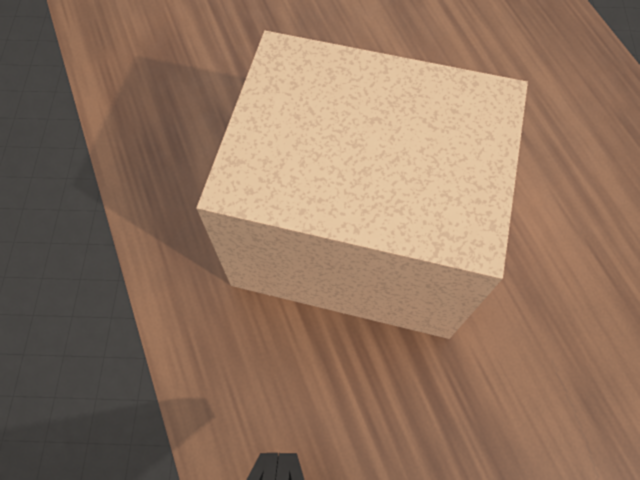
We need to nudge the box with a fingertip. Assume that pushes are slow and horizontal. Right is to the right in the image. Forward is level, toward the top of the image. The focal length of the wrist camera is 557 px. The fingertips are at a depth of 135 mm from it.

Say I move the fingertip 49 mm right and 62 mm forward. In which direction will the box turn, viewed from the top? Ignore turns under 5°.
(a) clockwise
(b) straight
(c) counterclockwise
c

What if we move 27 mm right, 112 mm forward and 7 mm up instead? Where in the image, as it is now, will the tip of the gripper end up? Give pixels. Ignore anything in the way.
[375, 74]

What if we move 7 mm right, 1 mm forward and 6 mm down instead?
[309, 458]

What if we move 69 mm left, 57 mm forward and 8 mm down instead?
[52, 253]

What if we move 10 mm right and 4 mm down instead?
[321, 461]
